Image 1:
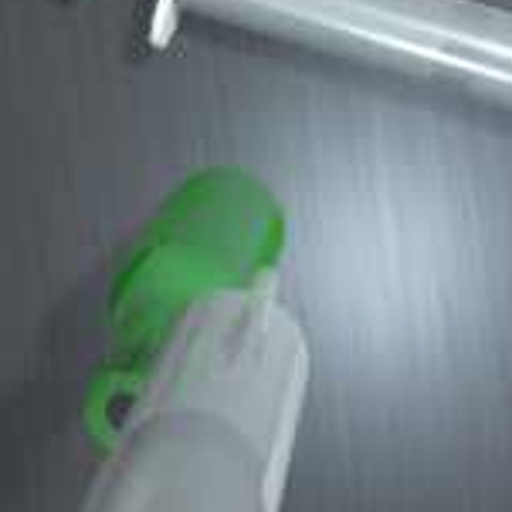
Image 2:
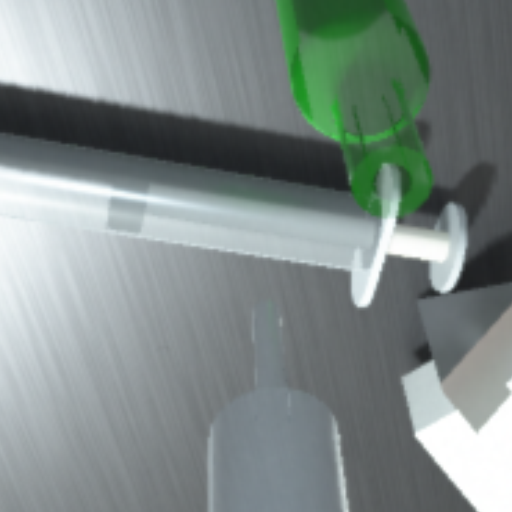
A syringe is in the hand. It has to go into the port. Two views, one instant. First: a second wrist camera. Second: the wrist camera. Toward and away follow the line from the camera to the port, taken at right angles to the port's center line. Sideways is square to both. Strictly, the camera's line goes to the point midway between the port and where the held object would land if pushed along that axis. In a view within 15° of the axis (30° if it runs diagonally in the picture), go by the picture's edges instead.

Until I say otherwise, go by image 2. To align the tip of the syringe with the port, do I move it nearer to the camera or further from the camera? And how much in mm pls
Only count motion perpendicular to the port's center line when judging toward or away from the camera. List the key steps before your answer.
Image 2: leading end at (266,310), port at (392,182)
Image 1: leading end at (264,281), port at (126,413)
Let g be the gap along the axis, d the offset away from image 2's camera, and s the offset to the right in image 2
s ≈ -18.8 mm
In image 2 it looks 11.3 mm out along the axis: 0.5 g + 0.86 d + 0.11 s = 11.3
In image 1 it looks -20.5 mm out along the axis: 0.46 g - 0.74 d + 0.49 s = -20.5
Solving: g = 0.2 mm, d = 15.4 mm
=> 15.4 mm nearer

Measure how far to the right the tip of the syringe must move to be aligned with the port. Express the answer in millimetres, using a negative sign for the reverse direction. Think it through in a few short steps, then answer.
Leading end at (266,310), port at (392,182)
Gap along the axis ≈ 0.2 mm
Pushed straight in, it lands at (266,309)
Its miss has a component of 146.8 px to the left
Scale that way ≈ 7.8 px/mm
Offset = 146.8 / 7.8 = 18.8 mm
=> 18.8

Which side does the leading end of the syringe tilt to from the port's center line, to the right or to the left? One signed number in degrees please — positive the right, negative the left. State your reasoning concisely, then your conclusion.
Leading end at (266,310)
30 mm back along its center line: (276,469)
If it were straight, that would be at (281,463)
The difference has a component of 6.0 px to the left
At about 9.09 px/mm, that's 6.0 / 9.09 = 0.7 mm
Its back end leans asin(0.7 / 30) = 1° that way, so its leading end points to the right
=> 1

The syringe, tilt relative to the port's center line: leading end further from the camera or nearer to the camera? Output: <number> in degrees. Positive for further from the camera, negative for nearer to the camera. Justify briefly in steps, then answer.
If it were straight, the syringe would be seen about 35° from end-on
It's seen about 36° from end-on
Its back end leans 36 - 35 = 1° further from the camera, so its leading end points nearer to the camera
=> -1
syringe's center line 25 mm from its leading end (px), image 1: (236,360)
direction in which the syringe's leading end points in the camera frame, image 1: [0.14, -0.05, 0.99]
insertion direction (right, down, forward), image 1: [0.16, -0.07, 0.99]
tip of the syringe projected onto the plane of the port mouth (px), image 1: (264,280)

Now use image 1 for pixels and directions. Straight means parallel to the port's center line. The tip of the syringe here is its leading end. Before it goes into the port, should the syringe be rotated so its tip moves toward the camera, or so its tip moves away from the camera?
It should be rotated so its tip moves toward the camera.
